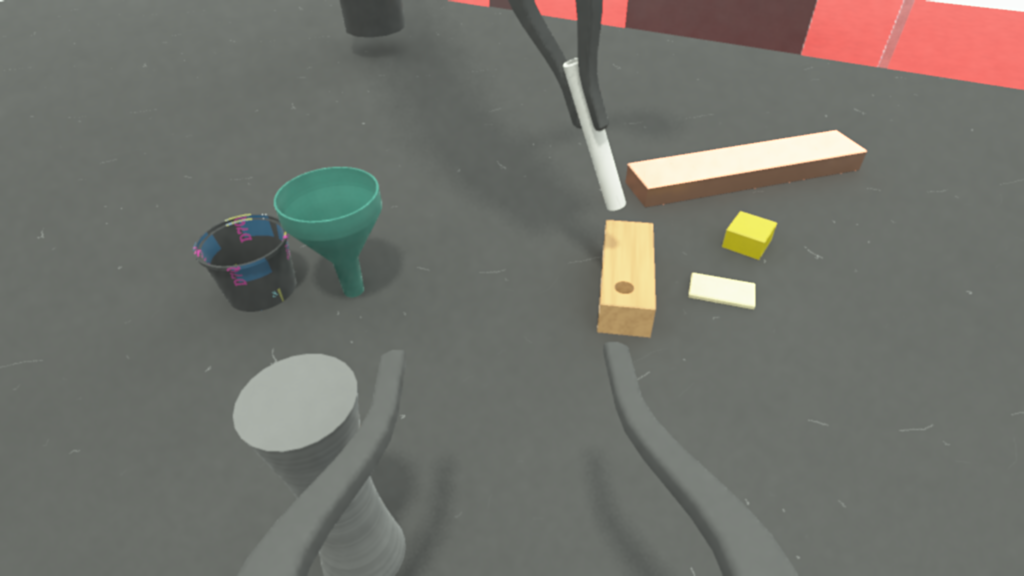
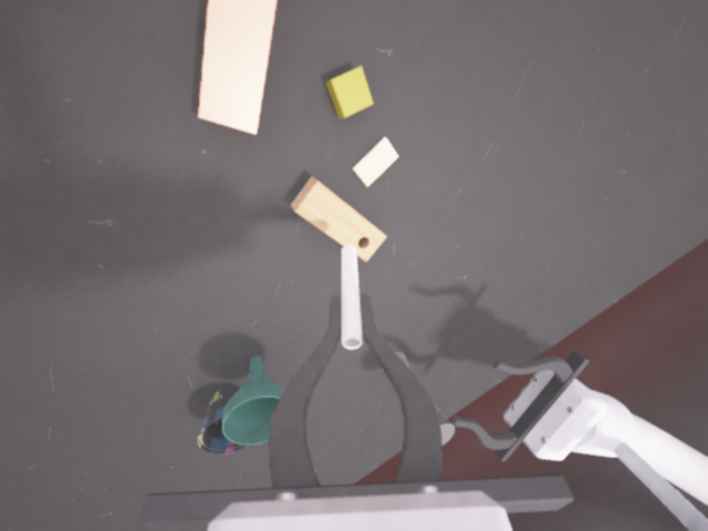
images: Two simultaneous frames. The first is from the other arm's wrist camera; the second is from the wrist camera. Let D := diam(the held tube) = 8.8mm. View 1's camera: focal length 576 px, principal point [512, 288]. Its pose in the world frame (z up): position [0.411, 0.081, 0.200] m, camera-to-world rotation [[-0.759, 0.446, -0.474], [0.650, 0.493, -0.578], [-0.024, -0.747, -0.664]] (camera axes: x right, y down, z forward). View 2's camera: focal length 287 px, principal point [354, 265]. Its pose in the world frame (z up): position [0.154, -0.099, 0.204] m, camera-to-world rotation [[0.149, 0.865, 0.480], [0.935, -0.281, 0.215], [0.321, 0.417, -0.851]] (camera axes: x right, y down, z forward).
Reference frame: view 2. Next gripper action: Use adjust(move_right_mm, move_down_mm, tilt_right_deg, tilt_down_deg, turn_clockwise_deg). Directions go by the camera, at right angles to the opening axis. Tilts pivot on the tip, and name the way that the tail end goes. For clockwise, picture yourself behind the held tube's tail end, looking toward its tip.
adjust(21.5, 8.9, 16, -12, 0)
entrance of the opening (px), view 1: [624, 287]
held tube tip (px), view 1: [616, 205]
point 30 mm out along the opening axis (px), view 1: [631, 236]
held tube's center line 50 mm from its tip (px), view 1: [586, 103]
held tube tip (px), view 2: [348, 251]
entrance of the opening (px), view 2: [363, 242]
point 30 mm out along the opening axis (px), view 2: [379, 258]
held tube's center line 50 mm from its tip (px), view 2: [351, 311]
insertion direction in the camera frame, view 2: [-0.32, -0.42, 0.85]
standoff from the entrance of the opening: 0.031 m
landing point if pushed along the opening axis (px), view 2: [335, 234]
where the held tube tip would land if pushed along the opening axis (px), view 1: [610, 257]
